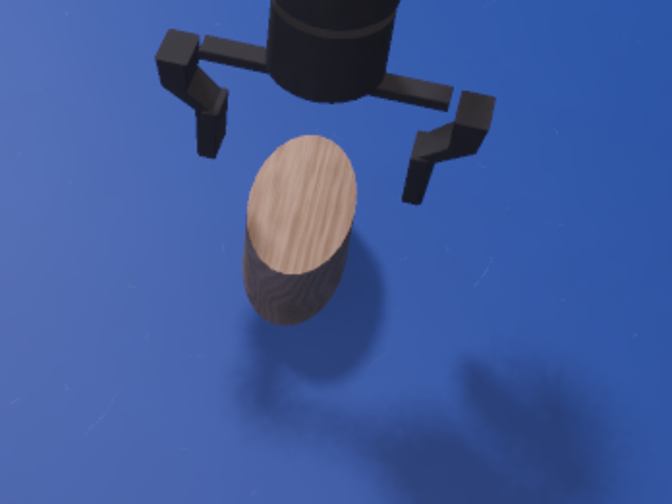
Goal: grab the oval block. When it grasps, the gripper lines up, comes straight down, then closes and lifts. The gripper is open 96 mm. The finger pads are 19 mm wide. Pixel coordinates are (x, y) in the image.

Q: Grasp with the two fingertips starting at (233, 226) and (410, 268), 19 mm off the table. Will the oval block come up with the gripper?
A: Yes
